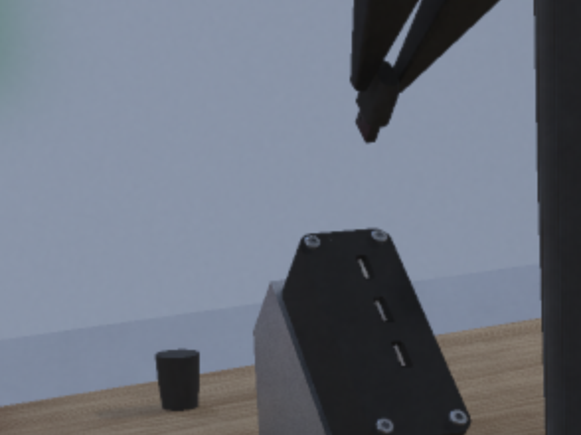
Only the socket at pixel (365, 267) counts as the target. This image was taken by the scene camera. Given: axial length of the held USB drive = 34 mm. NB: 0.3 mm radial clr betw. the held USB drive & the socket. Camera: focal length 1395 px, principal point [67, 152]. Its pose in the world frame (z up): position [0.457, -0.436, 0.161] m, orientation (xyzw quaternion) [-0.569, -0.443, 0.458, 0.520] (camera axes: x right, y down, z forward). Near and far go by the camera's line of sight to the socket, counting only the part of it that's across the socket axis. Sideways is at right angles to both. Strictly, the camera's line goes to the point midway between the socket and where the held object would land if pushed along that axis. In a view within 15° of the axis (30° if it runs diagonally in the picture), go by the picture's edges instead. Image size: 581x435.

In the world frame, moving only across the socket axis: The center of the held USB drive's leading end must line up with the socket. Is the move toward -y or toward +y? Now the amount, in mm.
2 mm +y
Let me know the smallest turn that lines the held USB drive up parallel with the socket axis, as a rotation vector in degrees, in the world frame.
[-1, 0, 1]
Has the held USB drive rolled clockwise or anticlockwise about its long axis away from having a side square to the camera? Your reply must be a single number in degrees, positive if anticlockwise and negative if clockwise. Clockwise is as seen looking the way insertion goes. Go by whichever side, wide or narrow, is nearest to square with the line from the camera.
34
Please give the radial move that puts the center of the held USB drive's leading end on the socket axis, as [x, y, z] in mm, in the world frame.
[23.6, 1.7, -24.2]
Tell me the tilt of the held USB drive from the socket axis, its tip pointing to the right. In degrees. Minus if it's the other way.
1
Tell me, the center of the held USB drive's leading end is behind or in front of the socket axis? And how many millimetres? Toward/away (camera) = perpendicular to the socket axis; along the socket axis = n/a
27 mm behind
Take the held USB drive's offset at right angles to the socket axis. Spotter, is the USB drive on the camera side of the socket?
No
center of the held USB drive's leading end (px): [365, 132]
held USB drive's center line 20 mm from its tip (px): [377, 97]
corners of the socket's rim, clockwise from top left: [355, 255], [366, 254], [376, 278], [365, 279]
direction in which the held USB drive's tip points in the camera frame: [-0.08, 0.67, 0.74]
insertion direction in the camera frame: [-0.11, 0.68, 0.73]
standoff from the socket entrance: 45 mm
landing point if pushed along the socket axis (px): [337, 204]
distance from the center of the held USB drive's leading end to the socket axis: 34 mm
